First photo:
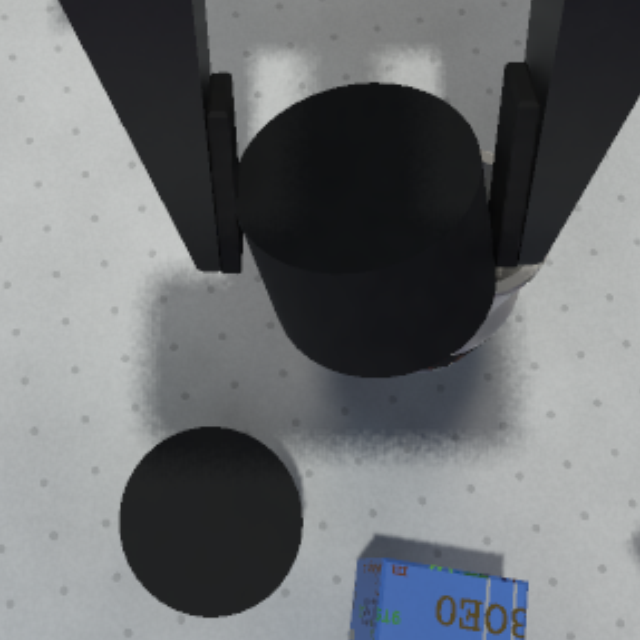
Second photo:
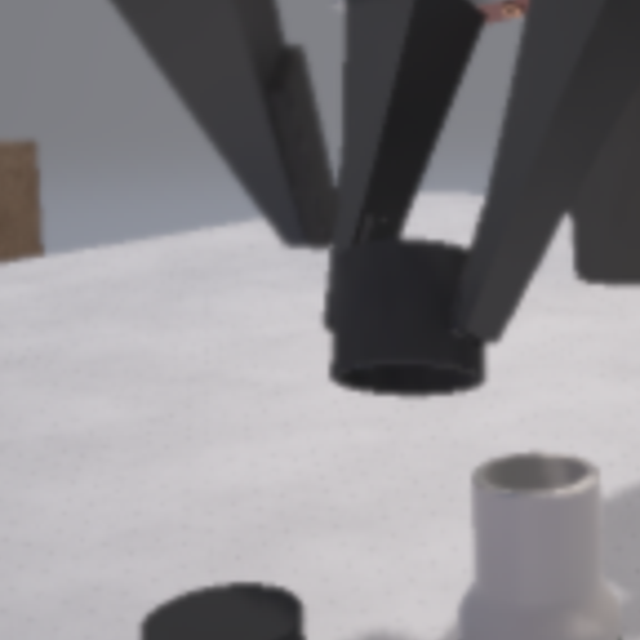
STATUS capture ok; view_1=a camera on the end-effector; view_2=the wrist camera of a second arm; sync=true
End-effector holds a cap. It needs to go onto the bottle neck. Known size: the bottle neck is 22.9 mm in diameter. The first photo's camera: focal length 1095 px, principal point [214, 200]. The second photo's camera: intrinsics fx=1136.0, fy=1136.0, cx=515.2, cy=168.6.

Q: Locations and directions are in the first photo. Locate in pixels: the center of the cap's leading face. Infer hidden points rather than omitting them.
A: [383, 282]
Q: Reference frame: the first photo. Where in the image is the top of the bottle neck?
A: [475, 221]
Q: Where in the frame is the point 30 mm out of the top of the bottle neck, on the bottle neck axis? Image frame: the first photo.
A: [543, 144]
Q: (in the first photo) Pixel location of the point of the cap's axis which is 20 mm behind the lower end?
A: [356, 181]
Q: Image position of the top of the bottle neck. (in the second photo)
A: [535, 472]
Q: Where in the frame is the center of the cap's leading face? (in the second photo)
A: [408, 380]
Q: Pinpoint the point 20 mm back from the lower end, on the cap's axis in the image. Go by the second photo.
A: [412, 272]
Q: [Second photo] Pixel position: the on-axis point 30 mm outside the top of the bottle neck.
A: [531, 303]
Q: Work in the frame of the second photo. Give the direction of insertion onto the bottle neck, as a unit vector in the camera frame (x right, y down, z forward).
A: [0.03, 1.00, 0.08]
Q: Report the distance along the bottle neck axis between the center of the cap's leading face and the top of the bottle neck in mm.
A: 16.5 mm
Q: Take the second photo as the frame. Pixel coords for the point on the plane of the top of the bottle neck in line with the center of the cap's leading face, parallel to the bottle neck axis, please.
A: [411, 471]
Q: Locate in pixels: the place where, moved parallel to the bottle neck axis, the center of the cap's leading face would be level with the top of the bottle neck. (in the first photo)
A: [360, 312]
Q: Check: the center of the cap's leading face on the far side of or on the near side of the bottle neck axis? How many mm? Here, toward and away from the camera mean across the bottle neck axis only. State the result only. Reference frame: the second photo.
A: Far side, 2.8 mm
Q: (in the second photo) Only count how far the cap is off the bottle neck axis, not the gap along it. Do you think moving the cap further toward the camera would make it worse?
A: No
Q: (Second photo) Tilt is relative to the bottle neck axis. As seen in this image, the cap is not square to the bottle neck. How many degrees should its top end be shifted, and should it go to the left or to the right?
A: 2 degrees, to the left
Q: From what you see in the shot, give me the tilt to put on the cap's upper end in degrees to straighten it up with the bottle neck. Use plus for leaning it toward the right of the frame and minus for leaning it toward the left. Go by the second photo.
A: -2°
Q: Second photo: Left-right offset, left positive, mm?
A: 21.8 mm
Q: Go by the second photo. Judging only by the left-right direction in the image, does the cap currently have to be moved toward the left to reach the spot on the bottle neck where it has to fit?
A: No
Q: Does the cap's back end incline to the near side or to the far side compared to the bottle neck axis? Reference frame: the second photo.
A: Far side
